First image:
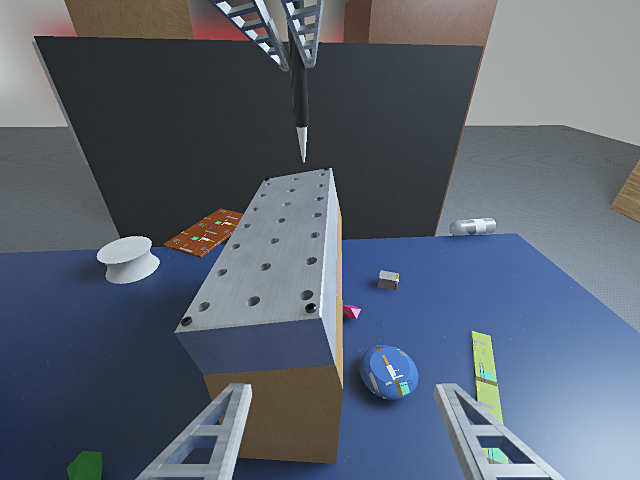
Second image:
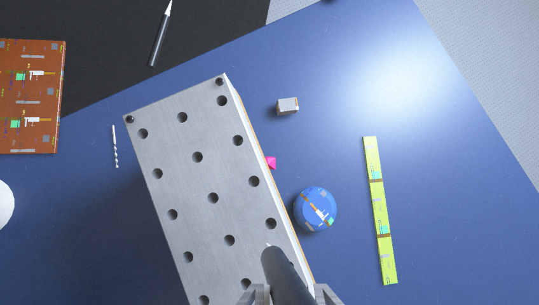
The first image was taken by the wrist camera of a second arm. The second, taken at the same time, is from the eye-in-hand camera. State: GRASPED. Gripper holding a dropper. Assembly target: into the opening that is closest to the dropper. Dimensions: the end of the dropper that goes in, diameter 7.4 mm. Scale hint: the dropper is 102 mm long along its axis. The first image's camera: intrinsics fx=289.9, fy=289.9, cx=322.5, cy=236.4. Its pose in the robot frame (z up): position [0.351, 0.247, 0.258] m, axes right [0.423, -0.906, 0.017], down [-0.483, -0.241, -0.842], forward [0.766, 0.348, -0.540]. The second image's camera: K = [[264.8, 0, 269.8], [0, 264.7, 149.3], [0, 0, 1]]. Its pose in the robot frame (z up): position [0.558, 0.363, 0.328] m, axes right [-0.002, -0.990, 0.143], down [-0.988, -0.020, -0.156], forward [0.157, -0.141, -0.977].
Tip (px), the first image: (303,161)
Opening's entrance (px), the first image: (317,215)
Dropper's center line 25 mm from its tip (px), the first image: (301,125)
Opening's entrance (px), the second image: (270,223)
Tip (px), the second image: (266,244)
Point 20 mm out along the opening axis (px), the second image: (269,230)
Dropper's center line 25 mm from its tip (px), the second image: (272,257)
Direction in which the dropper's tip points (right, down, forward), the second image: [-0.12, 0.13, 0.98]
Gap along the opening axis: 0.0449 m
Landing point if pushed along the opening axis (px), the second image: (271,225)
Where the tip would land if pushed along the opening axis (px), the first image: (316,215)
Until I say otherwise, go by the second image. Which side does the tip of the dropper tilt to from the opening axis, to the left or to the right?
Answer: Left
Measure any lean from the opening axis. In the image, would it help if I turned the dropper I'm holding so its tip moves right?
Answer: Yes
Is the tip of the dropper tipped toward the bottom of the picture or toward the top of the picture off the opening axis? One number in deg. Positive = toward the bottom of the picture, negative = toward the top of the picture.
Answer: 3.1
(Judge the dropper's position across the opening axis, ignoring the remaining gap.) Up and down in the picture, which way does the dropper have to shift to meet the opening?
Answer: Up
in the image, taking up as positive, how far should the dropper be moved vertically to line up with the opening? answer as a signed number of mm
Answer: +1.4 mm
